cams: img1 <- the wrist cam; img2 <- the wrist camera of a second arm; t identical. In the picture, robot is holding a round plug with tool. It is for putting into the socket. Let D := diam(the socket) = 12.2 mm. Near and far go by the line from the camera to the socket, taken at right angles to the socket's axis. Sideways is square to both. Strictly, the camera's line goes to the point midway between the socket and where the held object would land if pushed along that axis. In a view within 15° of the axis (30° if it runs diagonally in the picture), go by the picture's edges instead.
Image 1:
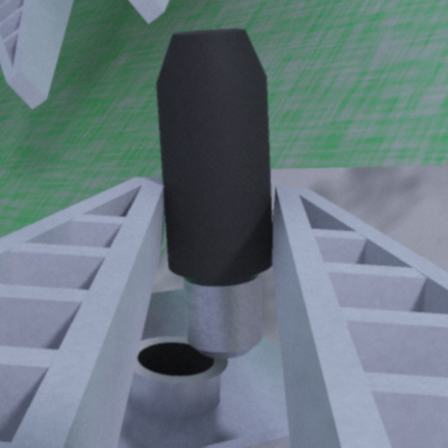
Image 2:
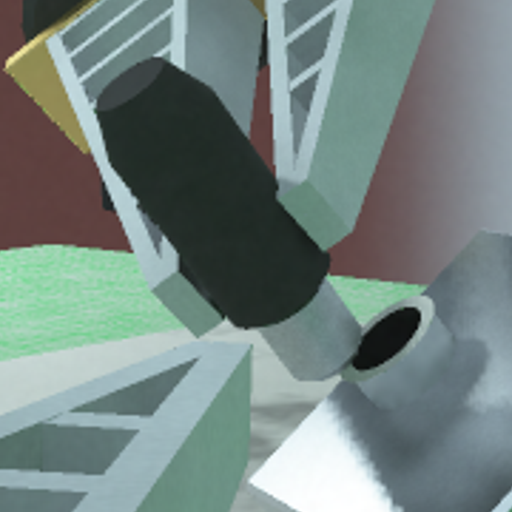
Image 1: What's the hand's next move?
Tilt the round plug's rear end 6.3 degrees right and 2.6 degrees toward the camera, pivoting on its leading end. Shift the round plug 7.7 mm left and 0.6 mm toward the camera. Then push it straight in.
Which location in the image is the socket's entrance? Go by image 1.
[175, 358]
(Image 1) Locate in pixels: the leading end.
[225, 348]
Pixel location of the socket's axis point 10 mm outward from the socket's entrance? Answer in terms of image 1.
[178, 300]
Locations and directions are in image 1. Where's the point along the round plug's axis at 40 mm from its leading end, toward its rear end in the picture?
[212, 95]
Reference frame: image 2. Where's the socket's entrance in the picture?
[386, 338]
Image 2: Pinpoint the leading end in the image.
[333, 360]
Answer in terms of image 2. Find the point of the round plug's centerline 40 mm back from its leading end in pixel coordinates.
[170, 140]
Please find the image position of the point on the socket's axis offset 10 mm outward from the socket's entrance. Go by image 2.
[342, 288]
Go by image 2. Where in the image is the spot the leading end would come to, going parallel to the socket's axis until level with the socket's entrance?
[342, 370]
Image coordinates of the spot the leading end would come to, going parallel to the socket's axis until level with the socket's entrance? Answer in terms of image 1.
[224, 360]
